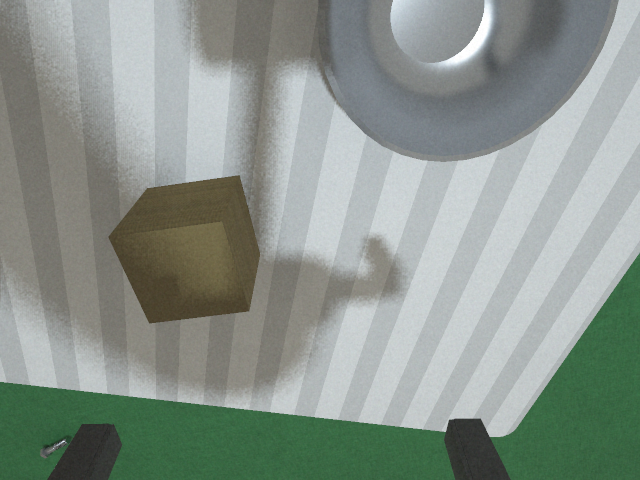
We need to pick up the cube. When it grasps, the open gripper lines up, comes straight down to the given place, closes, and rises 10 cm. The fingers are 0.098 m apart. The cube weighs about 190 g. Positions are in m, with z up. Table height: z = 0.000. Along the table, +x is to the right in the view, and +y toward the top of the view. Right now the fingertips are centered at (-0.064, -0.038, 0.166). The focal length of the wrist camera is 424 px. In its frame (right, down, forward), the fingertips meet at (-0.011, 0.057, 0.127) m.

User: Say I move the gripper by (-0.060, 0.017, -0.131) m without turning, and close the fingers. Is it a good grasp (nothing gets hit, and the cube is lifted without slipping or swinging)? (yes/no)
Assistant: no

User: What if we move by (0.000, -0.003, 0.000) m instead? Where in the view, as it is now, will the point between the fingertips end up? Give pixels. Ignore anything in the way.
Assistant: (283, 437)

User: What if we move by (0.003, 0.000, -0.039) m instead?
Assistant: (296, 338)
